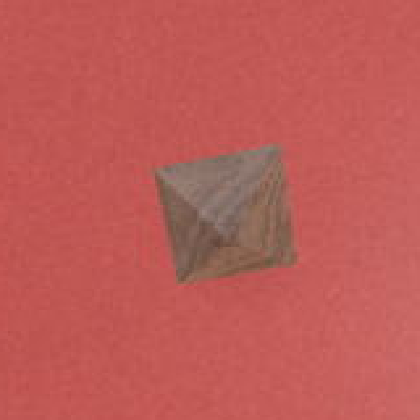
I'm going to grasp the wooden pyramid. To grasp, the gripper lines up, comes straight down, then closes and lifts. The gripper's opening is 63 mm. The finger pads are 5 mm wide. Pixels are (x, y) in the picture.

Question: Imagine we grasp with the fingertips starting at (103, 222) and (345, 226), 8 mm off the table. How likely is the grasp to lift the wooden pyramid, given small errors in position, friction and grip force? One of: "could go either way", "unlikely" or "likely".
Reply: unlikely
